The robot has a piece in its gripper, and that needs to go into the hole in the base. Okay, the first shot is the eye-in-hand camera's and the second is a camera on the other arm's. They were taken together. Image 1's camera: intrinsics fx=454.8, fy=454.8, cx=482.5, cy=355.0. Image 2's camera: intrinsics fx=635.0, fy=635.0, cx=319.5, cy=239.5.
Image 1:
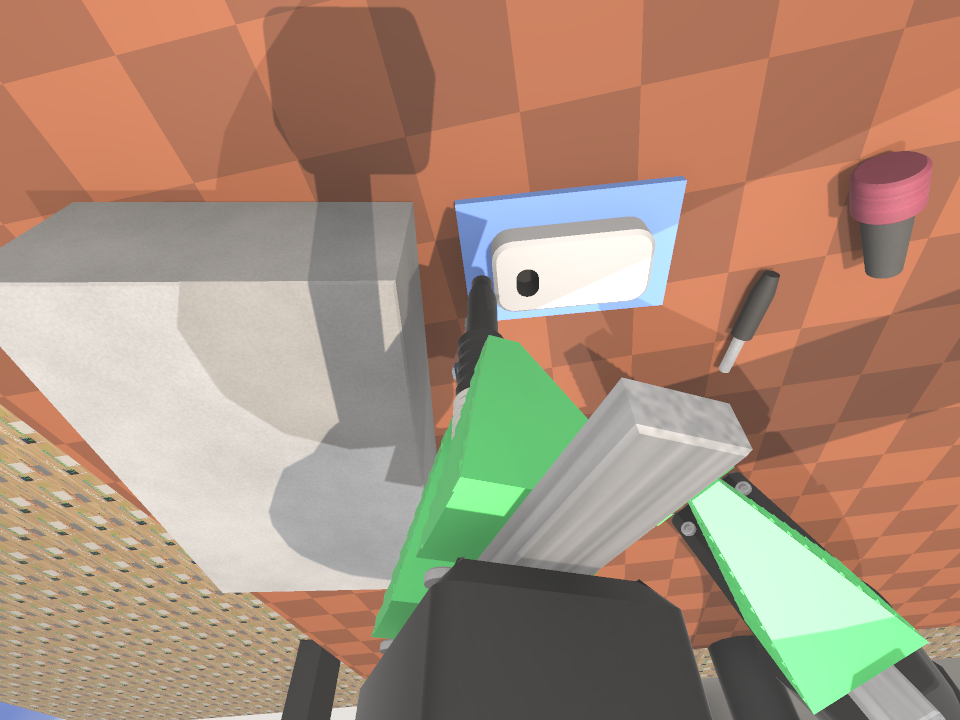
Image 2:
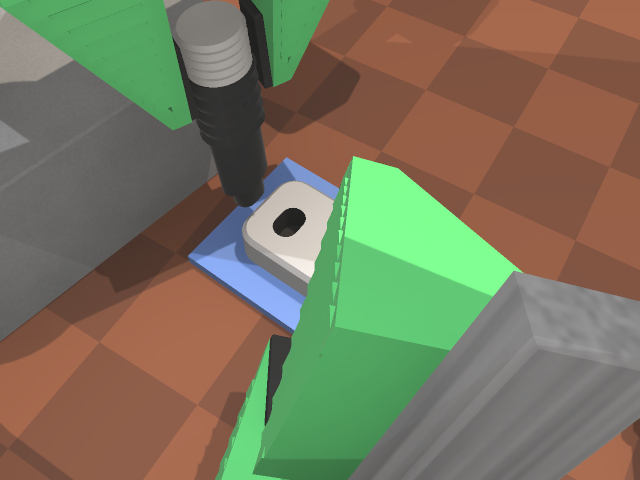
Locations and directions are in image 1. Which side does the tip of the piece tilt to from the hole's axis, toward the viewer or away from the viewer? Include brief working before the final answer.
Tip at (482, 287)
20 mm back along its center line: (482, 330)
If it were straight, that would be at (484, 327)
The difference has a component of 2.6 px away from the viewer
At about 2.9 px/mm, that's 2.6 / 2.9 = 0.9 mm
Its rear end leans asin(0.9 / 20) = 3° that way, so its tip points toward the viewer
Final answer: toward

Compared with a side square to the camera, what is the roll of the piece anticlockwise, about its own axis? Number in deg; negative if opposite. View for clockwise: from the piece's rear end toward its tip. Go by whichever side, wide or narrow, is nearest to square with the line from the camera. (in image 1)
5

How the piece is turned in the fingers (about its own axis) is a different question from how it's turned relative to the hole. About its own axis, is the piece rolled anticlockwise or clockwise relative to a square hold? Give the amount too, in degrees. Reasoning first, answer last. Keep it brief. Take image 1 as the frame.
Across its tip, its midline runs from (472, 288) to (492, 286)
Square in the fingers, that would run from (473, 284) to (491, 289)
So it's rolled about 23° anticlockwise
Final answer: anticlockwise, 23°

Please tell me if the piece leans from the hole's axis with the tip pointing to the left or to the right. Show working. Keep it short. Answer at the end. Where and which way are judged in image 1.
Tip at (482, 287)
20 mm back along its center line: (482, 330)
If it were straight, that would be at (484, 327)
The difference has a component of 2.1 px to the left
At about 3.66 px/mm, that's 2.1 / 3.66 = 0.6 mm
Its rear end leans asin(0.6 / 20) = 2° that way, so its tip points to the right
Final answer: right

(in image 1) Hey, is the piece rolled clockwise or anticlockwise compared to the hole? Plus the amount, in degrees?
clockwise, 1°
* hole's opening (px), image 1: (527, 283)
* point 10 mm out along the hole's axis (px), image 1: (531, 302)
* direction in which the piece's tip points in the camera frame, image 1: [0.00, -0.69, 0.72]
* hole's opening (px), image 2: (289, 222)
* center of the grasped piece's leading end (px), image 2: (249, 194)
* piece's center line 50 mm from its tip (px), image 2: (215, 50)
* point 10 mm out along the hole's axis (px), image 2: (287, 199)
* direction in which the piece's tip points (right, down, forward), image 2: [0.04, 0.52, 0.85]
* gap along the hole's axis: 0.4 mm
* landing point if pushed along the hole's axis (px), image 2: (249, 195)
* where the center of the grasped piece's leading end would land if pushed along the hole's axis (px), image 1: (482, 286)

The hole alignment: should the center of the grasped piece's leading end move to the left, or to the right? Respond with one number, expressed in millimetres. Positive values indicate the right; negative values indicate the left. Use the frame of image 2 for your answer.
9.7

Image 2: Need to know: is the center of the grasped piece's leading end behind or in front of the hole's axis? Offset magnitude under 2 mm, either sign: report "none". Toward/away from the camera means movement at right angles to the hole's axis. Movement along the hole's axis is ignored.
behind
